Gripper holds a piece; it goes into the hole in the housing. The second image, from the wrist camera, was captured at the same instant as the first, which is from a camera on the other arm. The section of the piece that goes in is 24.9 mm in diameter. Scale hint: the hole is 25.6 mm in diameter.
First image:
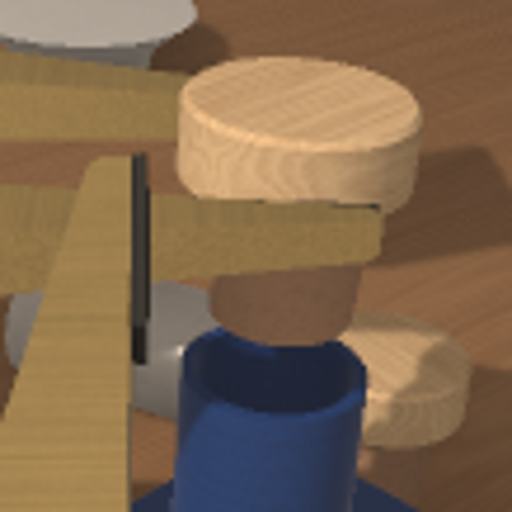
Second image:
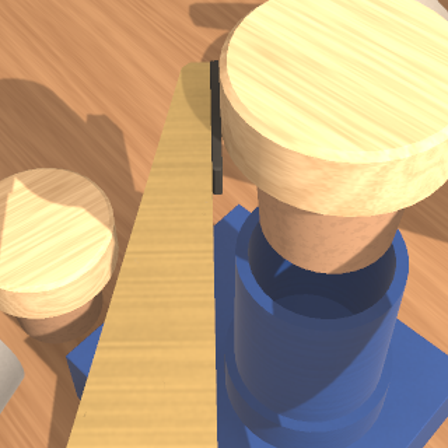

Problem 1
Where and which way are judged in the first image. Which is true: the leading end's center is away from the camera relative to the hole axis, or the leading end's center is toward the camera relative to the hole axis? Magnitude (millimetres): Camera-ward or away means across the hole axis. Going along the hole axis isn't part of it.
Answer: 0 mm
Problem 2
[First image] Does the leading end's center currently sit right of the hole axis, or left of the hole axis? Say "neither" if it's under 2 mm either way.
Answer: neither
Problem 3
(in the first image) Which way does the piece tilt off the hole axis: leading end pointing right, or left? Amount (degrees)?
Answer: 0°
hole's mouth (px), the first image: (274, 369)
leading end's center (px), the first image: (280, 309)
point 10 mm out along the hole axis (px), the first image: (279, 314)
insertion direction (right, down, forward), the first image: [-0.03, 0.88, 0.47]
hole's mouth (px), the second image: (321, 254)
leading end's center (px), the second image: (327, 216)
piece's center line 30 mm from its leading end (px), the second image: (344, 86)
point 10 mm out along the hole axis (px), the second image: (326, 220)
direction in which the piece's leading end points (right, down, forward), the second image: [0.04, 0.68, 0.73]
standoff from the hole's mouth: 11 mm
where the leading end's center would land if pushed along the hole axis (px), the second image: (322, 254)
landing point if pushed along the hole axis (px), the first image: (274, 369)
